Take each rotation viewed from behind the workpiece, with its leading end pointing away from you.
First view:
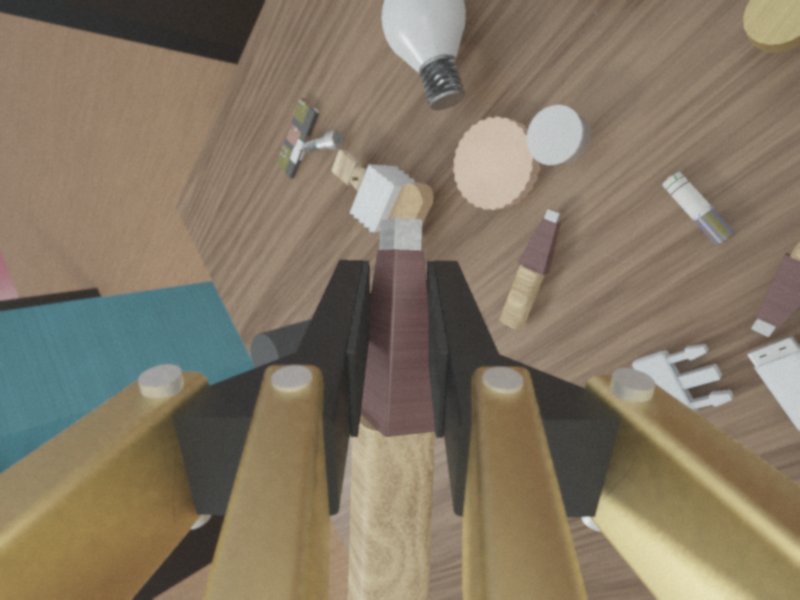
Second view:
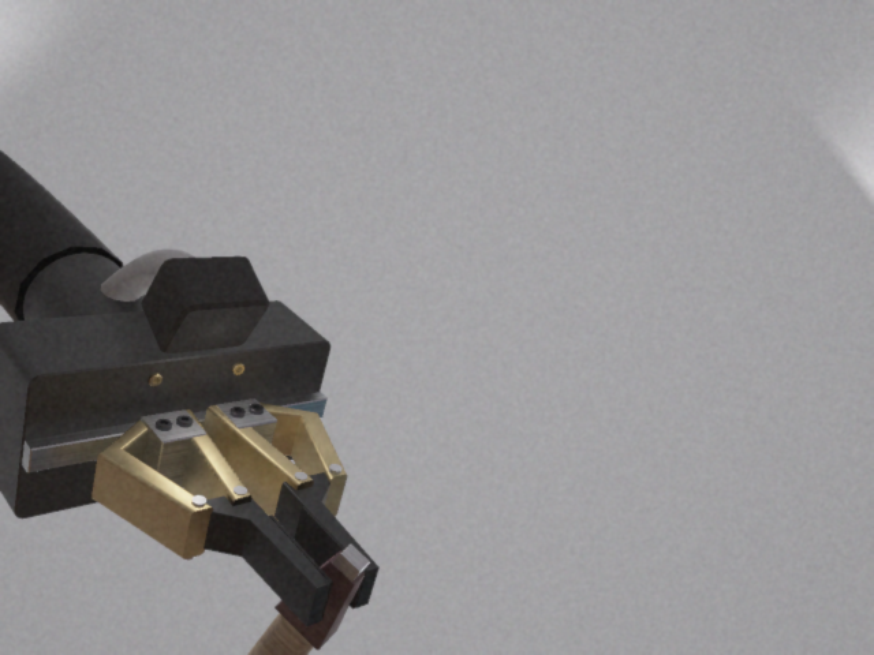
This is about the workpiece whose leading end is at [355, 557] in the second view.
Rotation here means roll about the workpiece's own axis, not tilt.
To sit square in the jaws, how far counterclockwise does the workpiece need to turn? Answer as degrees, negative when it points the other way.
22
